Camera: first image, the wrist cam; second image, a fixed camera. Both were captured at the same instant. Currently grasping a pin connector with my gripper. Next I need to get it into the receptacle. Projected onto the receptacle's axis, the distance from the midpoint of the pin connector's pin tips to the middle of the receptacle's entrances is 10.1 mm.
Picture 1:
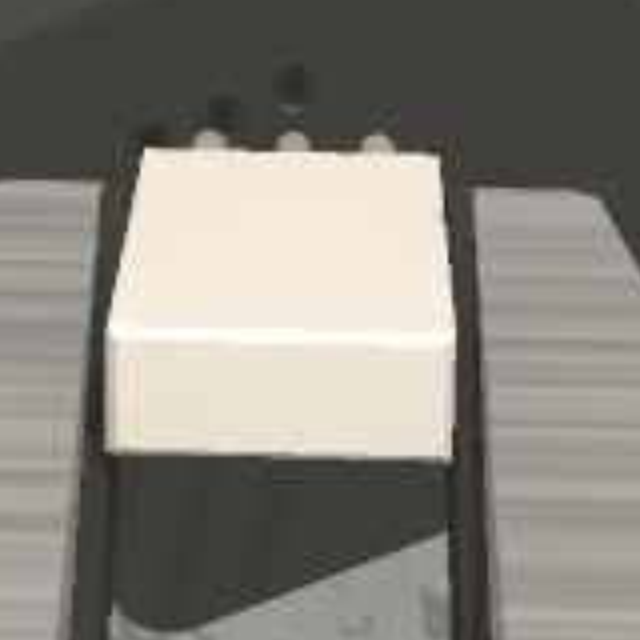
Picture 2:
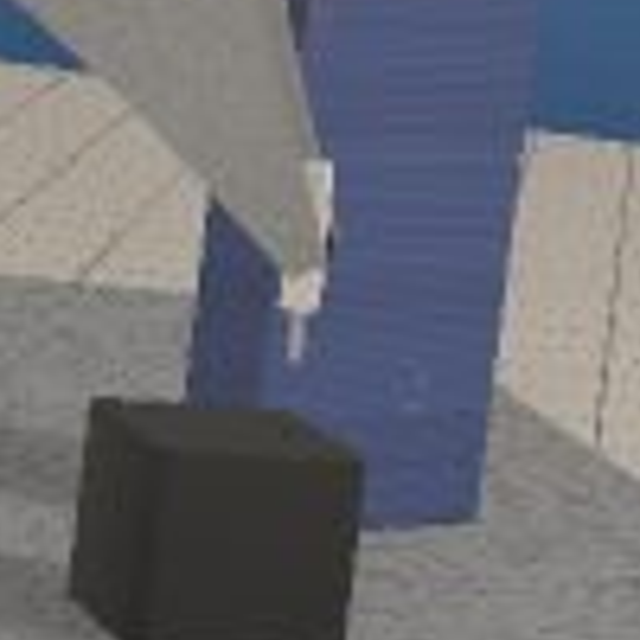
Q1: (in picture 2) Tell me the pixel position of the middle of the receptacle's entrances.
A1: (275, 427)

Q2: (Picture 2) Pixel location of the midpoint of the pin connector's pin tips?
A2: (294, 358)

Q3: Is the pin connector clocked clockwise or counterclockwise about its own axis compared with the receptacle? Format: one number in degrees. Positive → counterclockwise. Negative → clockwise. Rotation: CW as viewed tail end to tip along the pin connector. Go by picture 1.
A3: -23.6

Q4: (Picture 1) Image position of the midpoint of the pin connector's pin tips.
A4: (293, 148)

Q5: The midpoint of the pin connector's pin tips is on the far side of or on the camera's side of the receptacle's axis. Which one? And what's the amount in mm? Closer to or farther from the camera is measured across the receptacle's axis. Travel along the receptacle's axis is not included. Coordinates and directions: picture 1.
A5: Camera's side, 1.8 mm

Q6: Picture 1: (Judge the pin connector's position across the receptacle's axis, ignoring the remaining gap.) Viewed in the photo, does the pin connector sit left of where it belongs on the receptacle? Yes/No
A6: No

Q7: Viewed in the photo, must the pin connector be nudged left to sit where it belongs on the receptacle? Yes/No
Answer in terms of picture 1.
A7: Yes

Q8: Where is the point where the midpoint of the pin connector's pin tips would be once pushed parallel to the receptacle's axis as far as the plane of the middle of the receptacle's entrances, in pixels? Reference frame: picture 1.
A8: (292, 82)

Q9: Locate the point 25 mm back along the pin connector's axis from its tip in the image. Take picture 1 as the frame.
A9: (280, 384)

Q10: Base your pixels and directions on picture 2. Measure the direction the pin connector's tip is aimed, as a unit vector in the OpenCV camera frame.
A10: [-0.09, 0.99, 0.08]

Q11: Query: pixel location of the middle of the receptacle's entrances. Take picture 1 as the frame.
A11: (222, 117)

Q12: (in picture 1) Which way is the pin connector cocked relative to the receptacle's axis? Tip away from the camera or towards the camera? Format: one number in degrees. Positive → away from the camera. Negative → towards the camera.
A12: -1.4

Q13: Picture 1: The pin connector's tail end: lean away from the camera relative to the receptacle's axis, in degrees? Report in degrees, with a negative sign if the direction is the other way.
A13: 1.4

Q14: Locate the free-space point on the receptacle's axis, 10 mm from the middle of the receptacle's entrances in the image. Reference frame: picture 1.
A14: (217, 185)

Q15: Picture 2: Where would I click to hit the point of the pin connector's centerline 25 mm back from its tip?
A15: (313, 172)

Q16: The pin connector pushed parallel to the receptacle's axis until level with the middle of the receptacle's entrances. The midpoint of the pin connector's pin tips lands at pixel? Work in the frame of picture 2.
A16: (285, 432)

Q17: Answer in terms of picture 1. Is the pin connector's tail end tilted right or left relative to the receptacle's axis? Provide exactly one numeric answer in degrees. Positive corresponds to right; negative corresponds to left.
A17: -1.1

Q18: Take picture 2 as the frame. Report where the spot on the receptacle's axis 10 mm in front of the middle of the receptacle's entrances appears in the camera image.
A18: (283, 353)
